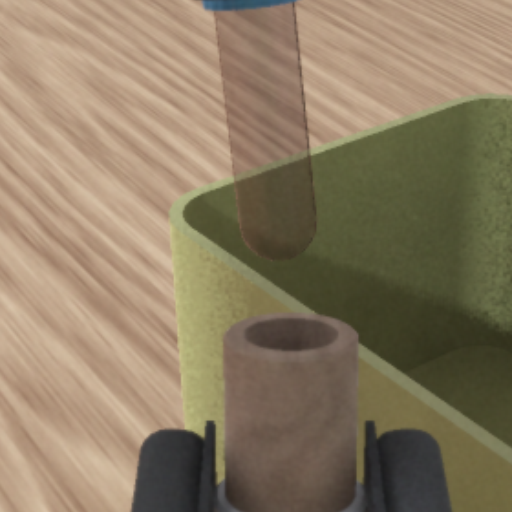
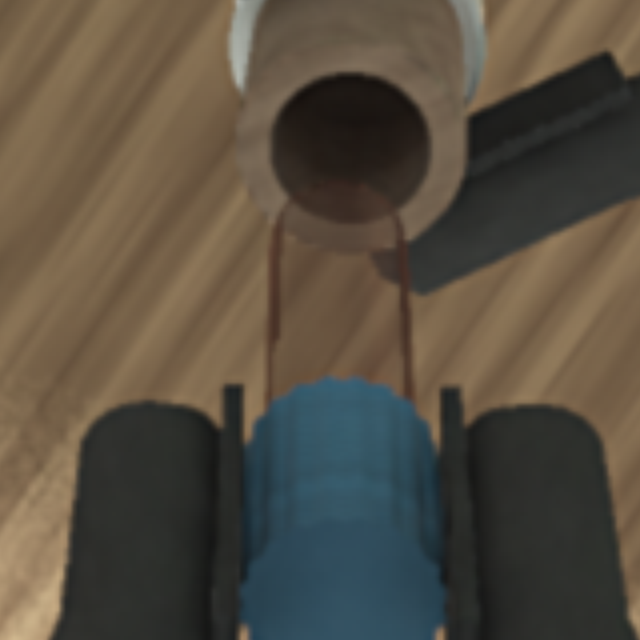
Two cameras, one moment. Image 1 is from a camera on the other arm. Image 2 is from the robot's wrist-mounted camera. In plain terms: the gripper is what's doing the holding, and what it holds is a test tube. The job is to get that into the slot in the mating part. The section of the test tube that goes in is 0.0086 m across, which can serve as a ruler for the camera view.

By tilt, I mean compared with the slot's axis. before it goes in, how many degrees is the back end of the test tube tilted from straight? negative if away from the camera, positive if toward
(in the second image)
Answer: -6°
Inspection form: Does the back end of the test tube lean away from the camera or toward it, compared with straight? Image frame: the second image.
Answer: The back end leans 6° away from the camera.
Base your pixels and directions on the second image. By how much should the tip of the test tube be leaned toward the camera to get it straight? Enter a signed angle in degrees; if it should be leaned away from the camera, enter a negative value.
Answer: -6°
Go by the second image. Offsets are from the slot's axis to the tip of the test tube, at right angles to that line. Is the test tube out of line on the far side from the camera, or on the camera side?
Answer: On the far side from the camera, 1.4 mm.
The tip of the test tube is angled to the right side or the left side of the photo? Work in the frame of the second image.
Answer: It is angled to the left side.
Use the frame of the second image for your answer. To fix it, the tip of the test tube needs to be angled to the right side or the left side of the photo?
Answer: It needs to be angled to the right side.
